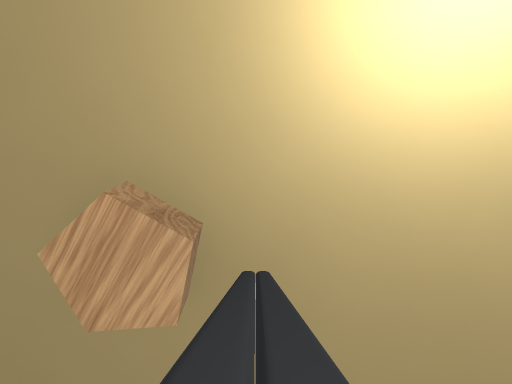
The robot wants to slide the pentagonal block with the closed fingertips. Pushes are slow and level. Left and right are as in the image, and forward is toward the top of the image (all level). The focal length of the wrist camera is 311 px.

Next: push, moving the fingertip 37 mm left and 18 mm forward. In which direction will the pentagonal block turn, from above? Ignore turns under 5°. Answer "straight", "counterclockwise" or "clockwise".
counterclockwise

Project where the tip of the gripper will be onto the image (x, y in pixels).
(143, 229)

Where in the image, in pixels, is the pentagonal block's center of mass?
(130, 259)
